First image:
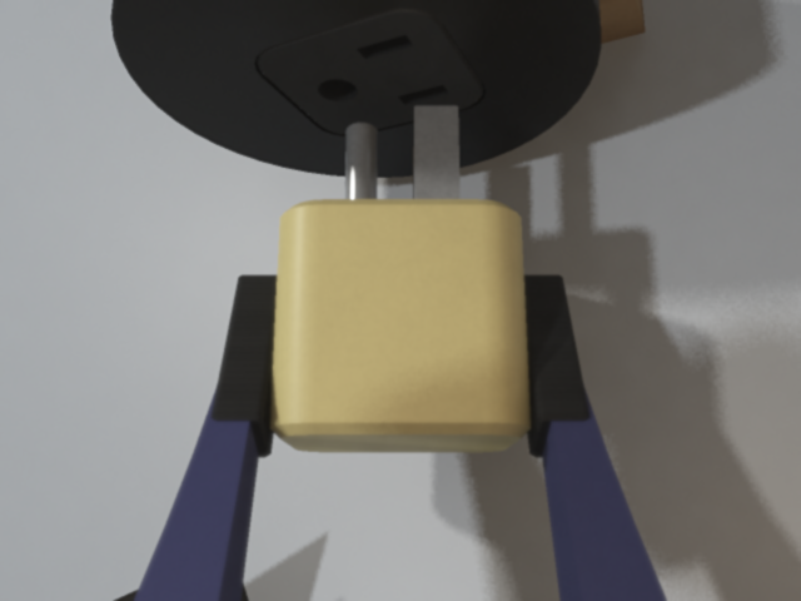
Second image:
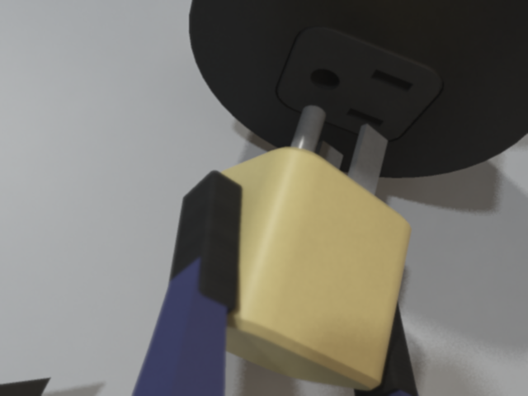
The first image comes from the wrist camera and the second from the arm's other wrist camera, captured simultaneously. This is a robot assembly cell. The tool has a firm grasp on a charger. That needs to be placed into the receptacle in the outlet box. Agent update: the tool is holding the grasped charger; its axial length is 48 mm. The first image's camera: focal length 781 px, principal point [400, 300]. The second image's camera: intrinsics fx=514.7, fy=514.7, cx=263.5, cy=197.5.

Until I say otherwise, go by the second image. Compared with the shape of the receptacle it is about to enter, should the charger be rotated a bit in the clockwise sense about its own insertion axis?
No

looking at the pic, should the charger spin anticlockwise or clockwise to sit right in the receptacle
anticlockwise

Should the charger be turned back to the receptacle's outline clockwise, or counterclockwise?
counterclockwise

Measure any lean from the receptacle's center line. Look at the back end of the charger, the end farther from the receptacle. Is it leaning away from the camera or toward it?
Away

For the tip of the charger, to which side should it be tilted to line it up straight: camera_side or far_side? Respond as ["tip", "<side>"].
["tip", "far_side"]

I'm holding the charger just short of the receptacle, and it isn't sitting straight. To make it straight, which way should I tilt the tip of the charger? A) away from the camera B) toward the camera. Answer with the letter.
A

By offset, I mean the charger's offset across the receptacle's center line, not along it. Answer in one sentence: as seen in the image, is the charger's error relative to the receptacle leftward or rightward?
Its error is leftward.

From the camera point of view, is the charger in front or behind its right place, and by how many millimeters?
Behind, 8.7 mm
